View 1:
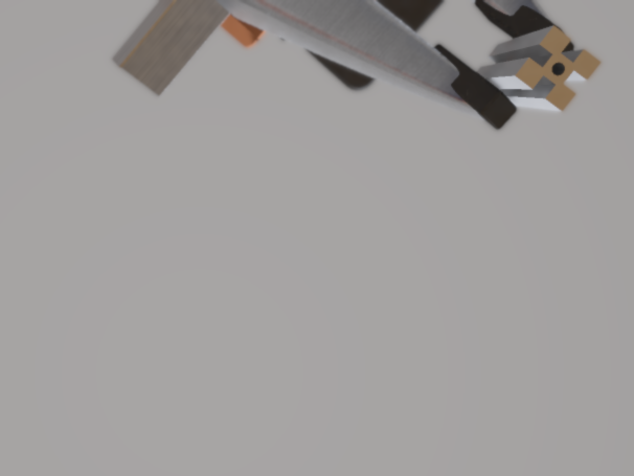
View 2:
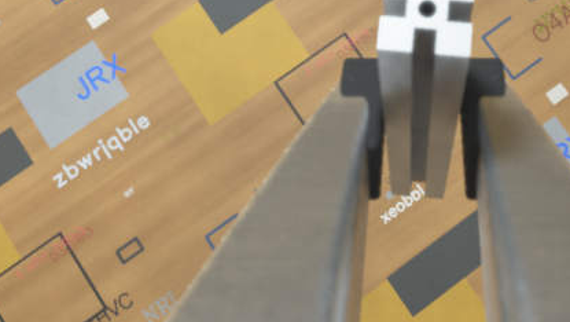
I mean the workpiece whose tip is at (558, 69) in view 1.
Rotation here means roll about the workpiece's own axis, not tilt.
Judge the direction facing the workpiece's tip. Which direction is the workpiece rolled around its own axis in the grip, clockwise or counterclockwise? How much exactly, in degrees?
counterclockwise, 5°
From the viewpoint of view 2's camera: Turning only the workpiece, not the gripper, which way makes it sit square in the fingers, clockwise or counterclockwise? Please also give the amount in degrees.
counterclockwise, 5°
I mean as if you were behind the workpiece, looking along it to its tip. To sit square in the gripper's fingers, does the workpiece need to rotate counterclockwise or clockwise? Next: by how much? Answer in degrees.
counterclockwise, 5°
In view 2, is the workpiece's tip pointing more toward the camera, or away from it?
away
